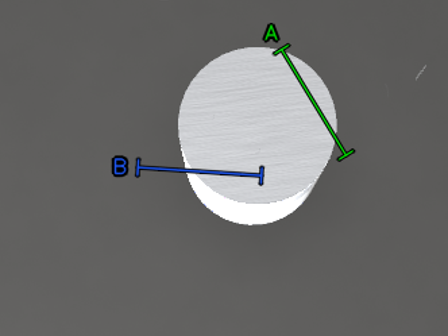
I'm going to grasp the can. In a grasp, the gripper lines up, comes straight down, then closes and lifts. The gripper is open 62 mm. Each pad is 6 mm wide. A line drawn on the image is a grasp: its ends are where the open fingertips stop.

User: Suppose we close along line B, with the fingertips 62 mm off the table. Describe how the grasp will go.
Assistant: A finger hits the can on the way in.
